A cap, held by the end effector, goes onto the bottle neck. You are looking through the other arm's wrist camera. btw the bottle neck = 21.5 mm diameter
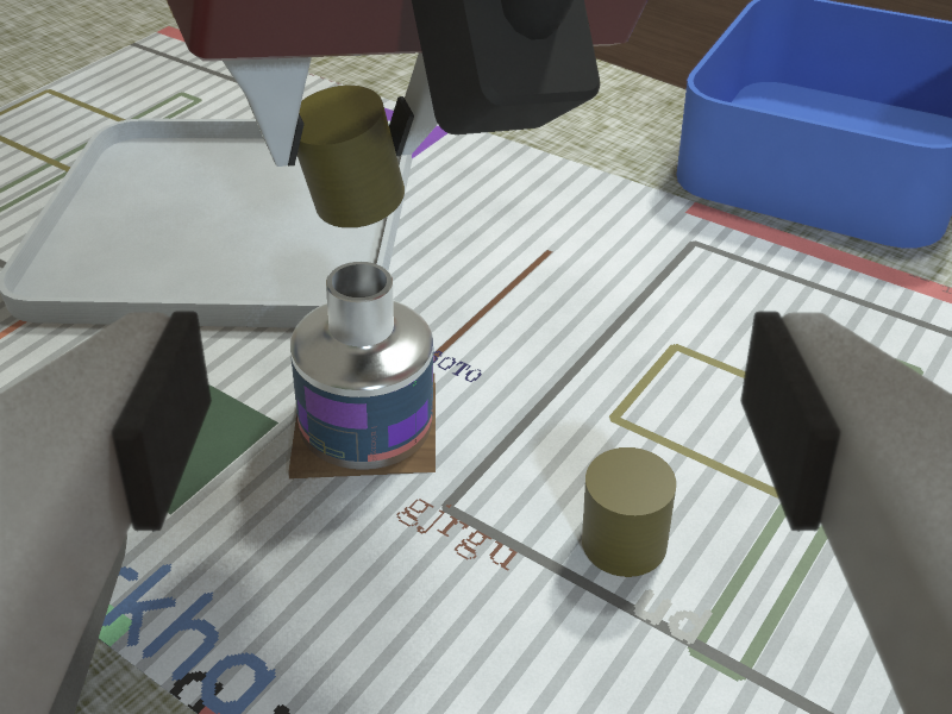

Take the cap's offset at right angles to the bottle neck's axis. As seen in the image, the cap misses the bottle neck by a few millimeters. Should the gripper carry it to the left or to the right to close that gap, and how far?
To the left, 1.3 mm
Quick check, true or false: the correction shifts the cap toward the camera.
False
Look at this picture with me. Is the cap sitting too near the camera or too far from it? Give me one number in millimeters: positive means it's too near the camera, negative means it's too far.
+2.9 mm
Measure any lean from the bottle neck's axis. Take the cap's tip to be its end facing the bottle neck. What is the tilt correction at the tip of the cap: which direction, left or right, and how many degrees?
Left, 11°
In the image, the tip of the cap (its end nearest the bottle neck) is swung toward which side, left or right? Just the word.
right
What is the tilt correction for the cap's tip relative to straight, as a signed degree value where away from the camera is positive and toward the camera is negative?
-6°
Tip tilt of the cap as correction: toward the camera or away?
As correction, the tip should be tilted 6° toward the camera.
